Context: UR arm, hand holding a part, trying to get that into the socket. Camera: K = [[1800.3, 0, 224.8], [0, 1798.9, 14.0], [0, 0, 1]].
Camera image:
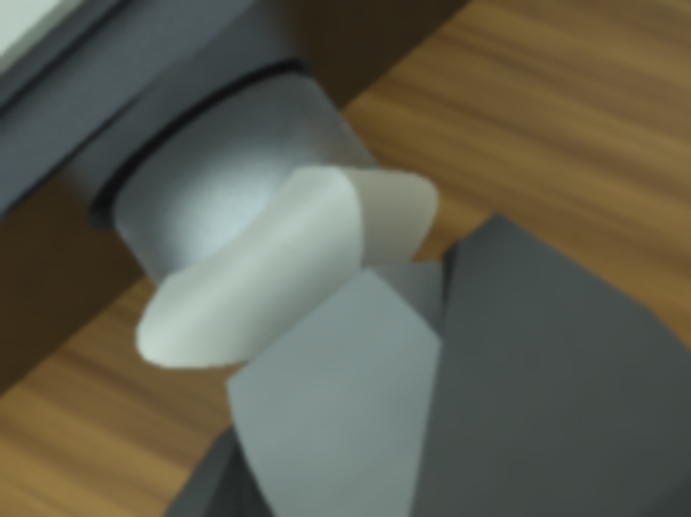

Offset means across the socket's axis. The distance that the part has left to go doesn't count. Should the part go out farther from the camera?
No
